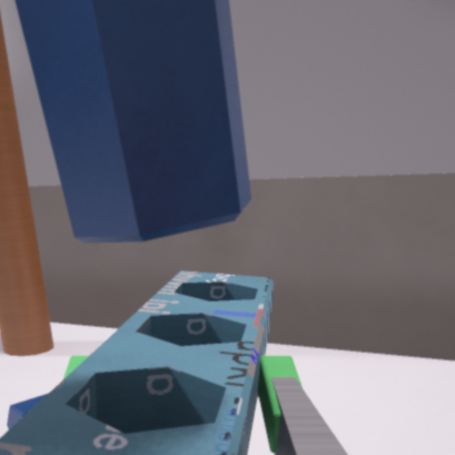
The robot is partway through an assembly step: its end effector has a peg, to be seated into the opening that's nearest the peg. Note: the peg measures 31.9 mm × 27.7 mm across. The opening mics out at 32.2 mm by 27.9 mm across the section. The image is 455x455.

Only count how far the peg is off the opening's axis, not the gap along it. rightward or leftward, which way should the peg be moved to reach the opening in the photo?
leftward
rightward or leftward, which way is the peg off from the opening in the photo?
rightward
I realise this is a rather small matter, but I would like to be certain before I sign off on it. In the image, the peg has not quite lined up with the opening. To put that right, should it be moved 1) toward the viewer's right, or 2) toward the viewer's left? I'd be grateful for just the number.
2
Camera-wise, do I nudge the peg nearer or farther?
nearer
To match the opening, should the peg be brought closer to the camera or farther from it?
Closer
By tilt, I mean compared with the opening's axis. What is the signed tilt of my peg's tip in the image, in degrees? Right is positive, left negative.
12°
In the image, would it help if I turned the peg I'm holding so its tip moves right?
No
